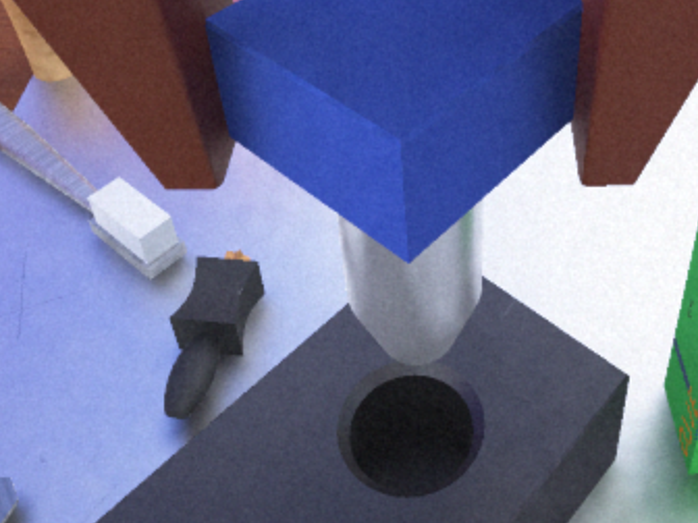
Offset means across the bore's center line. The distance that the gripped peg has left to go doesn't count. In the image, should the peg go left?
Yes
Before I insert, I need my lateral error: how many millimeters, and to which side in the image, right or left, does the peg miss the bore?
2.2 mm, right
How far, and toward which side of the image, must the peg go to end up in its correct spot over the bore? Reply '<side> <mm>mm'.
left 2.2mm
